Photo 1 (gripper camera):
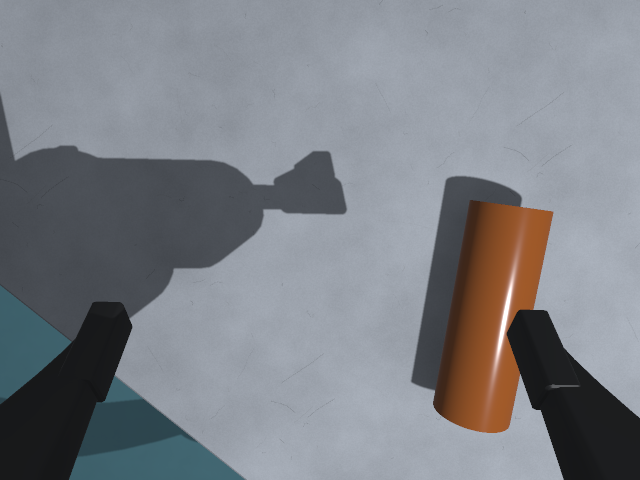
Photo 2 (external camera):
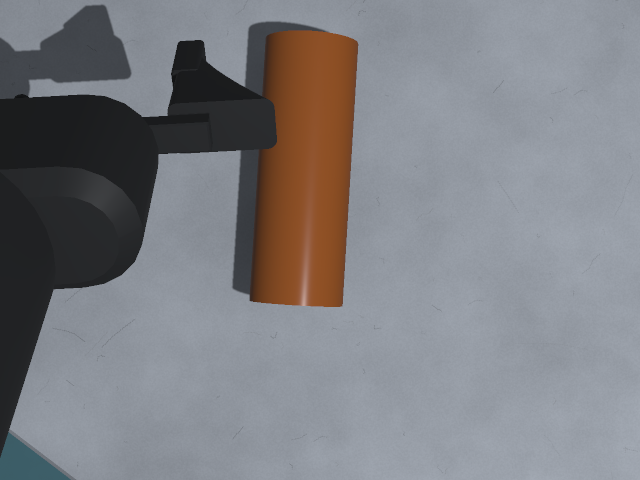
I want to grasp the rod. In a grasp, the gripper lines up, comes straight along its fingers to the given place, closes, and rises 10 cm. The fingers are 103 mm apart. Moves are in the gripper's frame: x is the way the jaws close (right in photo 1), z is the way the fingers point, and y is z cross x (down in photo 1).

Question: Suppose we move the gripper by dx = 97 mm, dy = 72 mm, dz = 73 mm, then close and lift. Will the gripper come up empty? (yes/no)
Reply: no

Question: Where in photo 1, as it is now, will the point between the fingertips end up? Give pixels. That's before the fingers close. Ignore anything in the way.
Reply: (514, 292)

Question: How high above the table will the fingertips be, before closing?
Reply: 23 mm

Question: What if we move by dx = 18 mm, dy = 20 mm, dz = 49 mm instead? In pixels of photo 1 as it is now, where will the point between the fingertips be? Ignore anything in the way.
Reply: (367, 247)

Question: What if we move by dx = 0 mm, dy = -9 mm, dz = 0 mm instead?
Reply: (321, 296)
